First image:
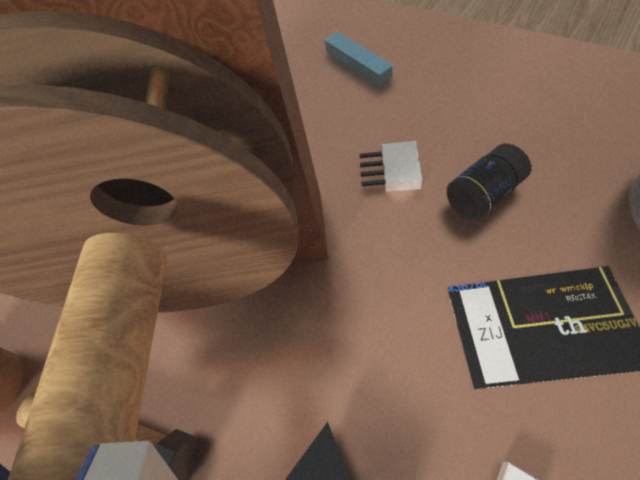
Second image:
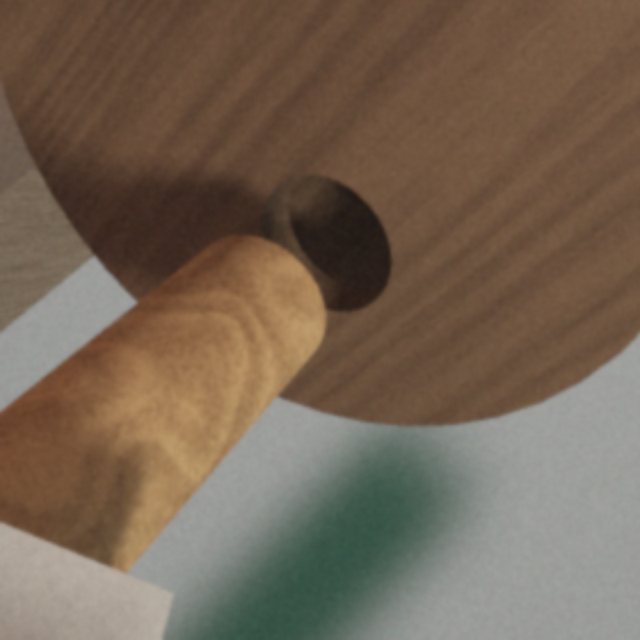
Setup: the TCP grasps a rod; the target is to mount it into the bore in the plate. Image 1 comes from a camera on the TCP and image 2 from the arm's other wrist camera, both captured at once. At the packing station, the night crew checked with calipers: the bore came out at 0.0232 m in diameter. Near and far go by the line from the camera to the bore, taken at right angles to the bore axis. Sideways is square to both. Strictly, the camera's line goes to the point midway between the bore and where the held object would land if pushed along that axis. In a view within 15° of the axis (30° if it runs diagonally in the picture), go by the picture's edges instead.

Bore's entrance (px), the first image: (135, 204)
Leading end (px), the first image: (126, 254)
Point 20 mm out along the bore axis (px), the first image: (125, 265)
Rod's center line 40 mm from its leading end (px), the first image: (87, 414)
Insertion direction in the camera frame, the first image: [-0.10, -0.86, 0.50]
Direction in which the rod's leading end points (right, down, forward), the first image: [-0.06, -0.83, 0.55]
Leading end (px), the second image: (258, 301)
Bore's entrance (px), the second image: (324, 244)
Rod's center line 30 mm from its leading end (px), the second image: (103, 452)
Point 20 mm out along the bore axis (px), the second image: (243, 311)
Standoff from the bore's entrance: 17 mm
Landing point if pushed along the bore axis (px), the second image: (325, 246)
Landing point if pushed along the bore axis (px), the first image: (135, 203)

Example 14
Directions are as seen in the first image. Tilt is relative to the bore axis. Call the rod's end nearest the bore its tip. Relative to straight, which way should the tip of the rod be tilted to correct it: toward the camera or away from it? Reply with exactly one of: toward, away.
toward

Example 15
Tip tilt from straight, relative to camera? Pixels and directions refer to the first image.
2° away from the camera.

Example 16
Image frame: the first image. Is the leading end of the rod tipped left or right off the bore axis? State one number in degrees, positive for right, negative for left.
3

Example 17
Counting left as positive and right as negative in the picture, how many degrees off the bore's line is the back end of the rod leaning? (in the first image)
3°
